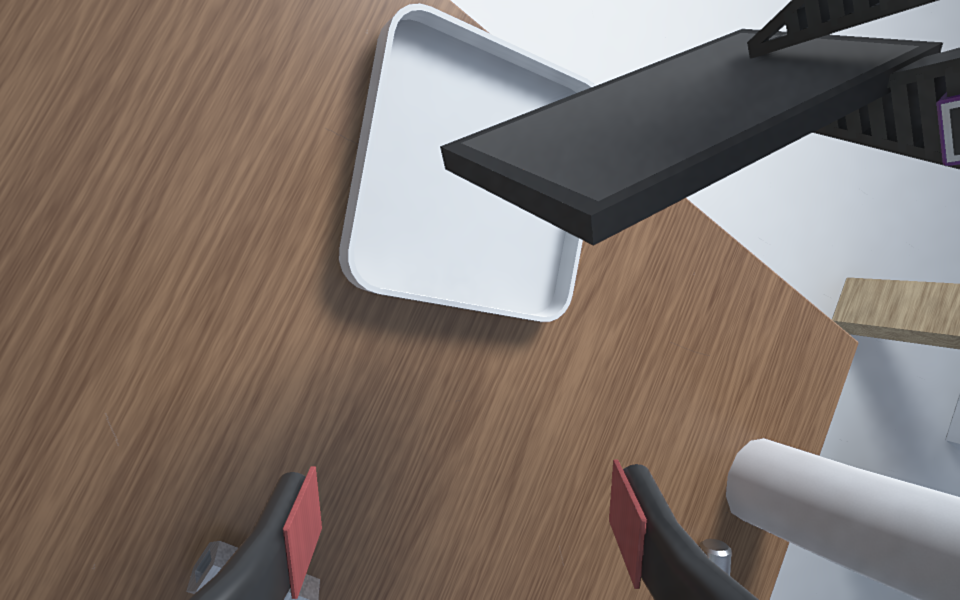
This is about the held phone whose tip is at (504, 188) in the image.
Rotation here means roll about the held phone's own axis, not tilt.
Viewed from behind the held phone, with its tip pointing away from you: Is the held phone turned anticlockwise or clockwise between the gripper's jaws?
anticlockwise
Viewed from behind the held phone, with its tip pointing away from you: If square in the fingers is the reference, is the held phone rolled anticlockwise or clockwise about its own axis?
anticlockwise
